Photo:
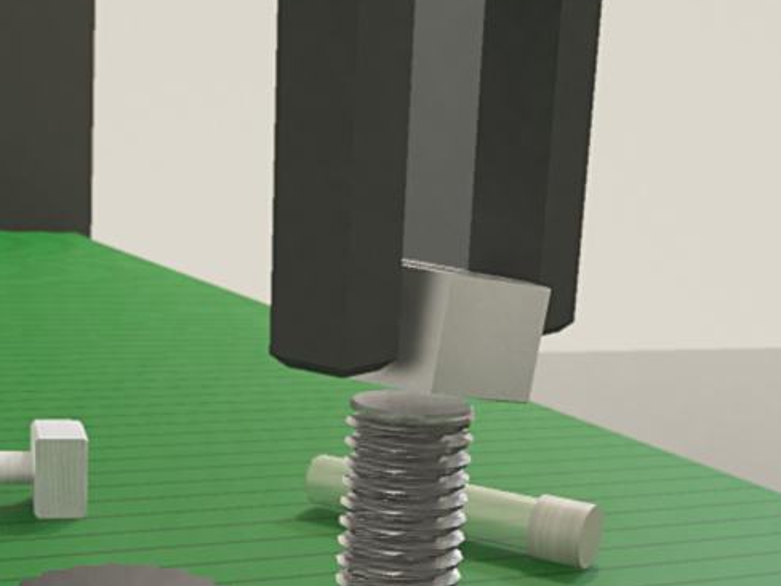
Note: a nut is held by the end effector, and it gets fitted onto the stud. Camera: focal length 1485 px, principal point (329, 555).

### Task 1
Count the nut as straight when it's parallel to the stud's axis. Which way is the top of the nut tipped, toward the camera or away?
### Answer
away

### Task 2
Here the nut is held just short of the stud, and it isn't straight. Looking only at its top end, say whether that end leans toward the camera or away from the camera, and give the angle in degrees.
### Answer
Away from the camera, 4°

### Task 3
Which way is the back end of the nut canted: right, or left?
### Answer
It's canted right.

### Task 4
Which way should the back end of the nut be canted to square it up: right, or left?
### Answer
It should be canted left.

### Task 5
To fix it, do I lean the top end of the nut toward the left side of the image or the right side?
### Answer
Left side
